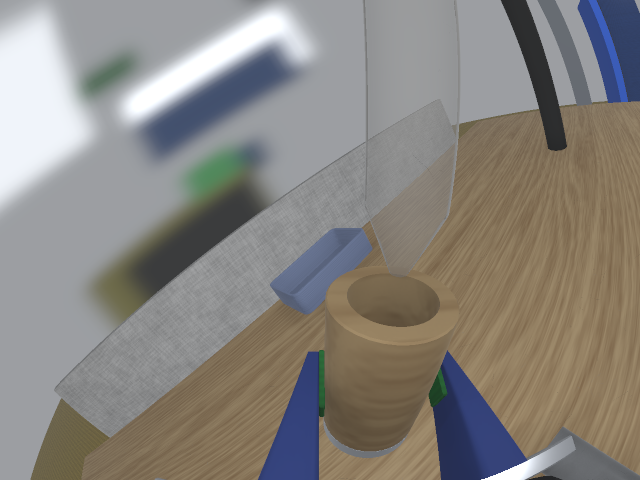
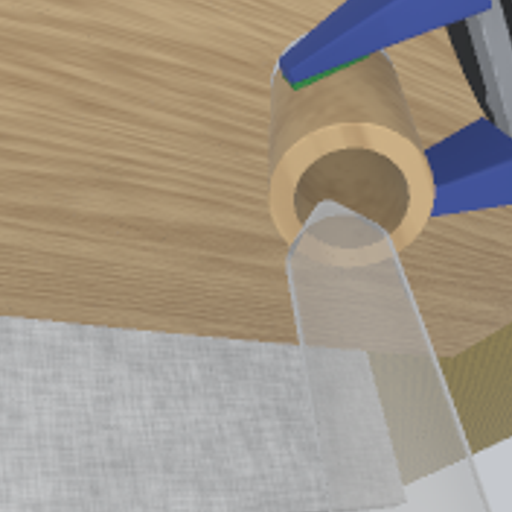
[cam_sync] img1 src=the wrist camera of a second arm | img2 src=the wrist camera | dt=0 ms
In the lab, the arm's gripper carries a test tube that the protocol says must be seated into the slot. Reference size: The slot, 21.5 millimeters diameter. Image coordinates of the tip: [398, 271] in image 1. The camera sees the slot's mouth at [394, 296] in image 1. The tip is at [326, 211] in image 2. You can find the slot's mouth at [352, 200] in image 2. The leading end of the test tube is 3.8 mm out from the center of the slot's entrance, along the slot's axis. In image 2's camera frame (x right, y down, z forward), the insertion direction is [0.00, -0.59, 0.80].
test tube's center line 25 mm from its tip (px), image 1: [410, 164]
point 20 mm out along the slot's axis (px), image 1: [405, 209]
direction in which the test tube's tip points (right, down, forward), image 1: [0.03, 0.89, 0.46]
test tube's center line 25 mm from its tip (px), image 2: [350, 294]
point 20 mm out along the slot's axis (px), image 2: [361, 262]
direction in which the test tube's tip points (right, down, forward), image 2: [-0.10, -0.58, 0.81]
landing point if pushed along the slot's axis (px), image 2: [325, 200]
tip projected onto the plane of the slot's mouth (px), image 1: [396, 285]
